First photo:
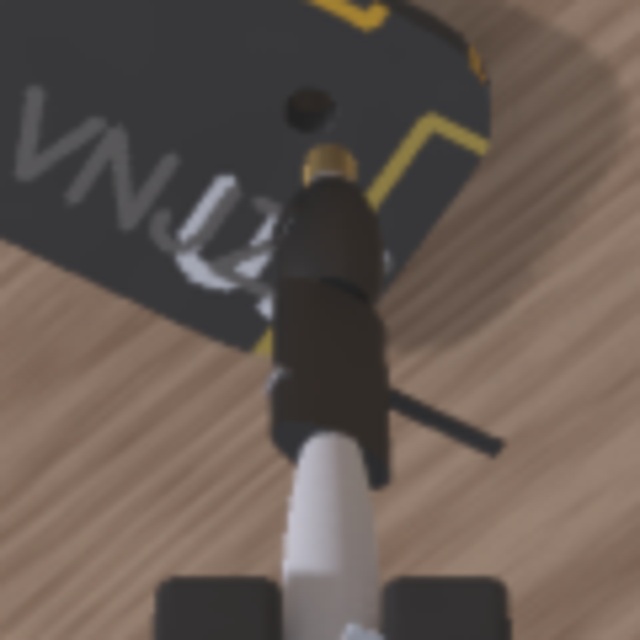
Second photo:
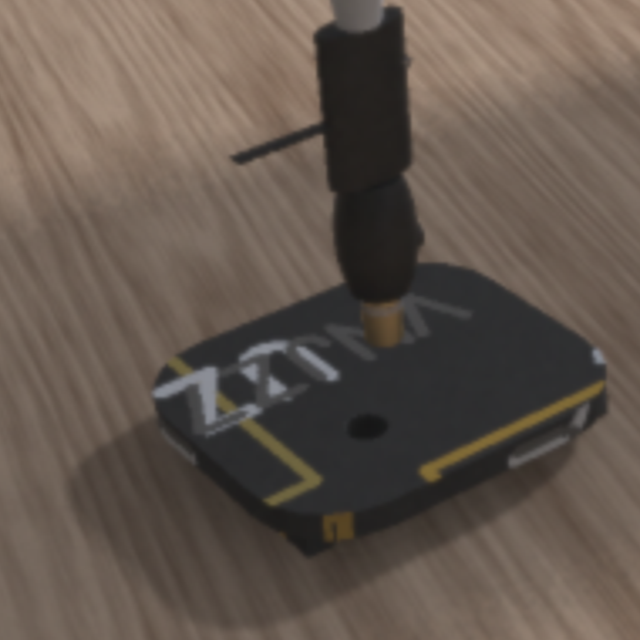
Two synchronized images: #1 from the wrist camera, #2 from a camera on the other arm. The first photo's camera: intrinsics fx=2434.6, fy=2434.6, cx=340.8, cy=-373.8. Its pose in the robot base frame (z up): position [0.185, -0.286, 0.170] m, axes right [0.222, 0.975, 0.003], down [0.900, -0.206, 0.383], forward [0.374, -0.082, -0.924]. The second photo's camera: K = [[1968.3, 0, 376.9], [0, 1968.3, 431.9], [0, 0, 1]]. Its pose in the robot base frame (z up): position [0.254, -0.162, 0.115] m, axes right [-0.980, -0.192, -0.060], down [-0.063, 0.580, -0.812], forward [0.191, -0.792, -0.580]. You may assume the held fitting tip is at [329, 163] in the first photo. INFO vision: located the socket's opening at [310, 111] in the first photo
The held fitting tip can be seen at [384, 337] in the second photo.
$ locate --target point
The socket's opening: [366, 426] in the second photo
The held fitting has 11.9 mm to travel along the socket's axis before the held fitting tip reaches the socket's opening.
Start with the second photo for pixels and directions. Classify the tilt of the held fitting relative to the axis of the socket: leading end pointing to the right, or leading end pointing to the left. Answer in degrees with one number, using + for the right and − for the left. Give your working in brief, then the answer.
Leading end at [384, 337]
30 mm back along its center line: [359, 33]
If it were straight, that would be at [363, 33]
The difference has a component of 3.7 px to the left
At about 12.04 px/mm, that's 3.7 / 12.04 = 0.3 mm
Its tail end leans asin(0.3 / 30) = 1° that way, so its leading end points to the right
So: 1
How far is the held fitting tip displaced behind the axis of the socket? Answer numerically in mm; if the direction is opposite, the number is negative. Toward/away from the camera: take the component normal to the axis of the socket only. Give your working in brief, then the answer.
The second photo: leading end at [384, 337], socket at [366, 426]
The first photo: leading end at [329, 163], socket at [310, 111]
Let g be the gap along the axis, d the offset away from the second photo's camera, and s the offset to the right in the second photo
s ≈ 2.3 mm
In the second photo it looks 8.0 mm out along the axis: 0.82 g + 0.58 d = 8.0
In the first photo it looks 1.5 mm across the axis (right is positive): -0.89 d - 0.46 s = 1.5
Solving: g = 11.8 mm, d = -2.9 mm
So: -2.9
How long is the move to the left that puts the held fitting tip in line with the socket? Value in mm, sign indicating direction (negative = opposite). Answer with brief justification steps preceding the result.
Leading end at [384, 337], socket at [366, 426]
Gap along the axis ≈ 11.9 mm
Pushed straight in, it lands at [391, 442]
Its miss has a component of 24.2 px to the right
Scale that way ≈ 10.42 px/mm
Offset = 24.2 / 10.42 = 2.3 mm
So: 2.3
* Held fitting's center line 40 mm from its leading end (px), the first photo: [331, 563]
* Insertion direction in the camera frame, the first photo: [0.00, -0.38, 0.92]
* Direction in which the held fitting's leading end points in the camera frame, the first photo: [-0.01, -0.39, 0.92]
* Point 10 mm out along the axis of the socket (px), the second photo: [359, 339]
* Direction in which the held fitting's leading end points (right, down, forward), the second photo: [0.07, 0.81, 0.58]
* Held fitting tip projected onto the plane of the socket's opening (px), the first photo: [329, 75]
